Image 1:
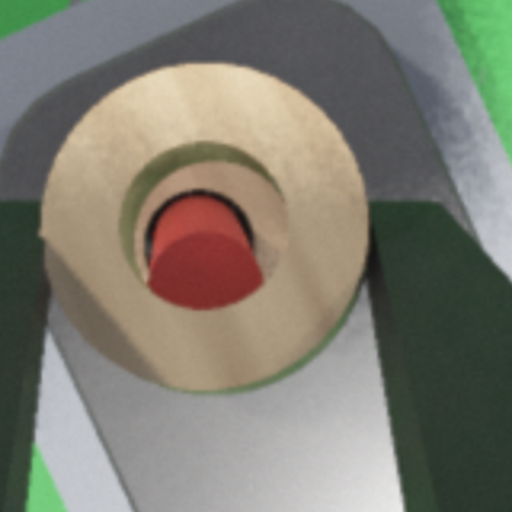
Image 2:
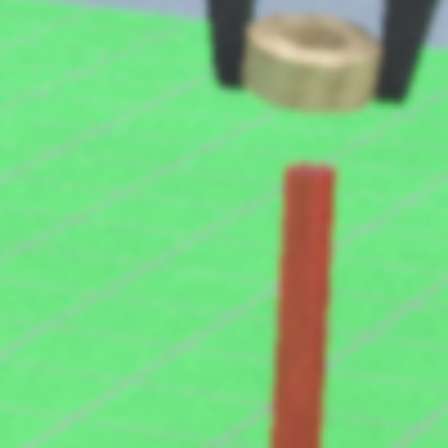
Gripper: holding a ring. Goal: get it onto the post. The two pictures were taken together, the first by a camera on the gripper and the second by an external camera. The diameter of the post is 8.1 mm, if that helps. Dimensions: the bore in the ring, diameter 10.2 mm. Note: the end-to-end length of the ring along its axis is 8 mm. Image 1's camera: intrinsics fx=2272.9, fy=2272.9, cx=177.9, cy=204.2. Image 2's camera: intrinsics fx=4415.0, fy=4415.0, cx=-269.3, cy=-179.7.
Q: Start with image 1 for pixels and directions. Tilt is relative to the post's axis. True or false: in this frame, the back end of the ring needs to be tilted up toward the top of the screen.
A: False

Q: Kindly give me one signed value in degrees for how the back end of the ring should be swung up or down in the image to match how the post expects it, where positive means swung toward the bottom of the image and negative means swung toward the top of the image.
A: +10°

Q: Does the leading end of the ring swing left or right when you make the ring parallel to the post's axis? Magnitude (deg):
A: 5° left

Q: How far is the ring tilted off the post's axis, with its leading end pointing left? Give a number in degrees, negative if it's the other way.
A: -5

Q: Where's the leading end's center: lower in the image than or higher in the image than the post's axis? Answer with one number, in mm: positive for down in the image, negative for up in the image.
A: -4.3

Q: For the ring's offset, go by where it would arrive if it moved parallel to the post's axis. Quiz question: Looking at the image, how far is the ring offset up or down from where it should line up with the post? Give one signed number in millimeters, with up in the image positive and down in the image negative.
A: +4.3 mm
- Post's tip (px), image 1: (205, 290)
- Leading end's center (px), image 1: (214, 240)
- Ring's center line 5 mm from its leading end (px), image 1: (207, 231)
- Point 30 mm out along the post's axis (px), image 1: (212, 335)
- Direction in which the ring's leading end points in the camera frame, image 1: [0.09, 0.13, 0.99]
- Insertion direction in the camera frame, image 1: [0.00, -0.05, 1.00]
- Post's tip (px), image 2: (310, 168)
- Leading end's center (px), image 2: (308, 89)
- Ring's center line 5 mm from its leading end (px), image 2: (312, 58)
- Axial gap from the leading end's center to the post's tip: 13.0 mm
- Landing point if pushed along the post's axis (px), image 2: (303, 174)
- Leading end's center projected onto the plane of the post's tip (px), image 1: (211, 229)
